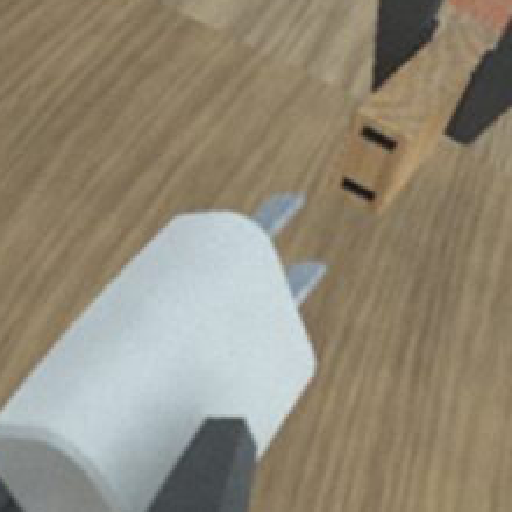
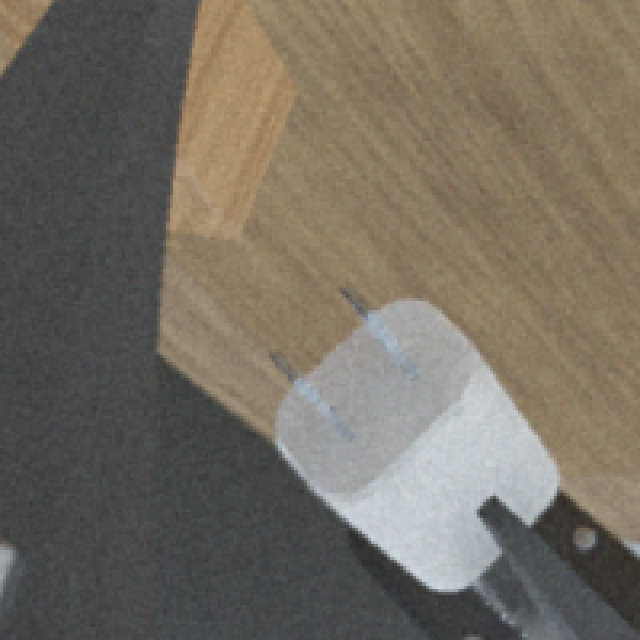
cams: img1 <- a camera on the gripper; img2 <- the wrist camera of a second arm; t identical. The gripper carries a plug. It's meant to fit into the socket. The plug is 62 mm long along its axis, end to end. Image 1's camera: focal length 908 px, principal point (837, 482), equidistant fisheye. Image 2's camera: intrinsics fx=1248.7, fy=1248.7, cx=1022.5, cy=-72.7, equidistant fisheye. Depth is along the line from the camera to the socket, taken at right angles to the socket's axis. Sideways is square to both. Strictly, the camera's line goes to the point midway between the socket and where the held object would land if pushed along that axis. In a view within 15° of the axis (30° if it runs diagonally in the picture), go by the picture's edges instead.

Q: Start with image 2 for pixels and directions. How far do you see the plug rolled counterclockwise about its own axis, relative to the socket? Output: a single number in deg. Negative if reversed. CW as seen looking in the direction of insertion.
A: 35
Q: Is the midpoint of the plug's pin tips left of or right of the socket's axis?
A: Left
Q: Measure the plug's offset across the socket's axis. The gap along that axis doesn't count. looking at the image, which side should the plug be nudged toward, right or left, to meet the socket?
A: right
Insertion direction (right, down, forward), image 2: [0.02, -0.72, -0.70]
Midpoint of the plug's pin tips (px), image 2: (320, 332)
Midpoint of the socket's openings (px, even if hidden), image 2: (226, 158)
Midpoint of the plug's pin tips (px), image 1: (300, 231)
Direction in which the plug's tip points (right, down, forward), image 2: [0.06, -0.71, -0.70]
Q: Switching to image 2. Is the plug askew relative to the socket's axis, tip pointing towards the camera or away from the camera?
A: Towards
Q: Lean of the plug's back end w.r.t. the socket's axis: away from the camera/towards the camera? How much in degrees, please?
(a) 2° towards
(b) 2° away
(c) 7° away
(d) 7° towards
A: b
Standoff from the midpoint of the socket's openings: 29.9 mm
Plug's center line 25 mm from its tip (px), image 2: (389, 414)
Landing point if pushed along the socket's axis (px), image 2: (209, 195)
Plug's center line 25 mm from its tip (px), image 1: (218, 328)
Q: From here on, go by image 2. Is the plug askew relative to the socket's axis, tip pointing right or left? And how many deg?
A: 1° right
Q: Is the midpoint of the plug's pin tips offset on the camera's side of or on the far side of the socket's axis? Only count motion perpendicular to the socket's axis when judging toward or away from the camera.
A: Camera's side
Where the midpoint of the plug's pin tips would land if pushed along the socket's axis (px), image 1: (375, 144)
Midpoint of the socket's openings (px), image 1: (367, 164)
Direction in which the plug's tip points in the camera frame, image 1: [0.06, -0.72, 0.69]
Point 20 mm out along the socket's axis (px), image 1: (320, 221)
